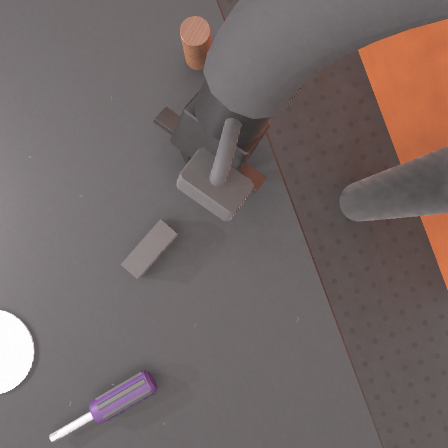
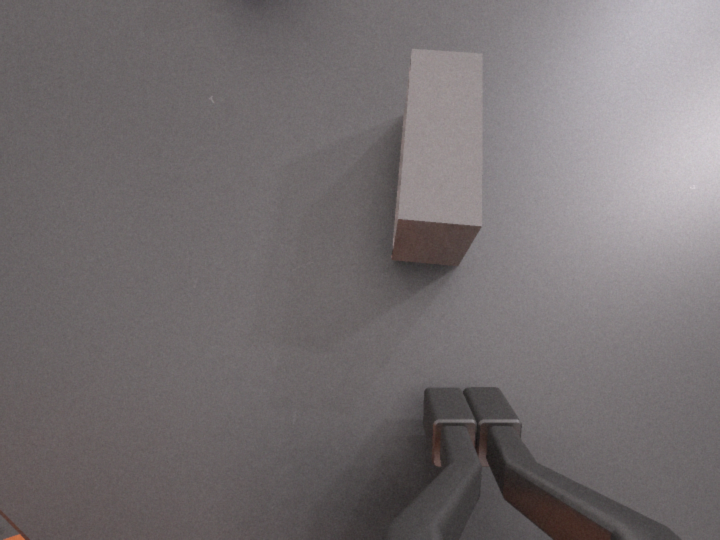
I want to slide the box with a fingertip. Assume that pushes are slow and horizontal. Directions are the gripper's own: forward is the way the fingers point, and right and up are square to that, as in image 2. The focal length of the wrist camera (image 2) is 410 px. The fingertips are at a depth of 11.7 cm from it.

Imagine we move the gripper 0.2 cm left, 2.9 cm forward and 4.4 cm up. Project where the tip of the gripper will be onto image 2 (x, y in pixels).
[439, 240]

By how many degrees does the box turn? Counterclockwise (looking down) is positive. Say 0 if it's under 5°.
0
